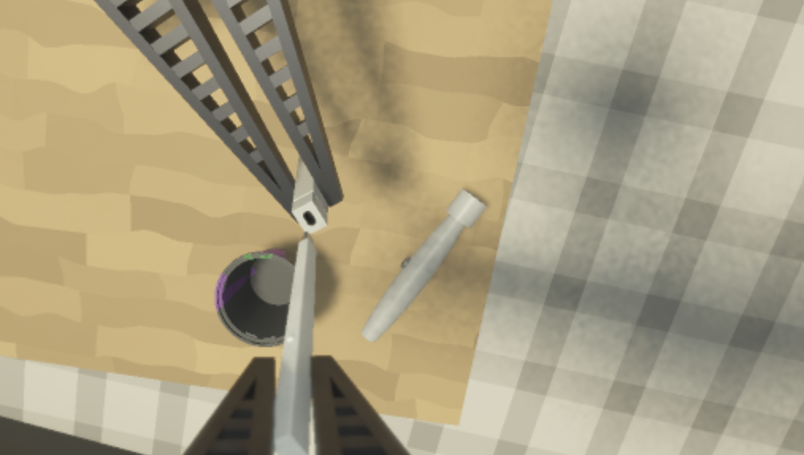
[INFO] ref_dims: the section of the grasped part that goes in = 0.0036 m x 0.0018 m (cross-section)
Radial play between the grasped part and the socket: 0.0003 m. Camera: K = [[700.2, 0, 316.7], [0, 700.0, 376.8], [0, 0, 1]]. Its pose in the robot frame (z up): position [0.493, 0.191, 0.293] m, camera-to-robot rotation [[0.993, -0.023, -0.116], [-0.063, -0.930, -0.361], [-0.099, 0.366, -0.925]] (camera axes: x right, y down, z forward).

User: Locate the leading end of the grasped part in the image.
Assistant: [308, 237]
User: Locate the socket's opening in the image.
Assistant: [309, 218]
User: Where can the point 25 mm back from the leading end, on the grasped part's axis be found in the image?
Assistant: [303, 293]
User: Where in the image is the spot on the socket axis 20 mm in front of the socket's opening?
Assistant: [306, 257]
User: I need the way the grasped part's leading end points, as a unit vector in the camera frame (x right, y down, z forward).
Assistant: [0.03, -0.63, 0.78]
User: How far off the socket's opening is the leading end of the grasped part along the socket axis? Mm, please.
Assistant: 13.7 mm
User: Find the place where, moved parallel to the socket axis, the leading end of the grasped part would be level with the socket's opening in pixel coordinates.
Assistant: [310, 211]
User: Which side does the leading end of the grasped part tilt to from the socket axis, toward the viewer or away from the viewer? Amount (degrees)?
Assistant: 1° away
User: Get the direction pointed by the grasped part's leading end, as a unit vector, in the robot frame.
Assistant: [-0.04, 0.30, -0.95]
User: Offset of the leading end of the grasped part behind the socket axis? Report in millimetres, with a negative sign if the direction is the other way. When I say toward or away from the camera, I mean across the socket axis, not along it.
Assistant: -1.9
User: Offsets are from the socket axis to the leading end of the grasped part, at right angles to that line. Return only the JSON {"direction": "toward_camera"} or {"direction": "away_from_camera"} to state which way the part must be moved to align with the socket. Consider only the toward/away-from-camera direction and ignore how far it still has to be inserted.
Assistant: {"direction": "away_from_camera"}
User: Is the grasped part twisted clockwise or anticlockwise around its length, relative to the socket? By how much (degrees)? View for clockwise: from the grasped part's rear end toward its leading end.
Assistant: Can't tell exactly from this view: probably between 20° clockwise and 9° anticlockwise. I'd look again from closer, or from another side.
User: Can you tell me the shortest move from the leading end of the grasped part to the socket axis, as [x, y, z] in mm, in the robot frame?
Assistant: [-0.4, -1.8, -0.6]
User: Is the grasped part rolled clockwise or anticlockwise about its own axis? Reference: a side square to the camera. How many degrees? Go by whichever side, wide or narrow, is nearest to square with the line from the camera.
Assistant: Hard to tell from this view: probably between 20° anticlockwise and 50° anticlockwise. A closer look or another angle would help.
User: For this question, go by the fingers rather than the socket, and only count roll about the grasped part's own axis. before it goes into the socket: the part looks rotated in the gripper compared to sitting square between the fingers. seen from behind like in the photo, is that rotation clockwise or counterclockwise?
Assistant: counterclockwise
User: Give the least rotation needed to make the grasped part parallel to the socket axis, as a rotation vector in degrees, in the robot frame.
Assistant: [1, 0, 0]
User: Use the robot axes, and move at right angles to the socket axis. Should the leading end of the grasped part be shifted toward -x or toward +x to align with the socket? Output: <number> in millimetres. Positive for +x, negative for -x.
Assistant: -0.4
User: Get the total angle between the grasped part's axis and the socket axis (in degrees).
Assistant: 1
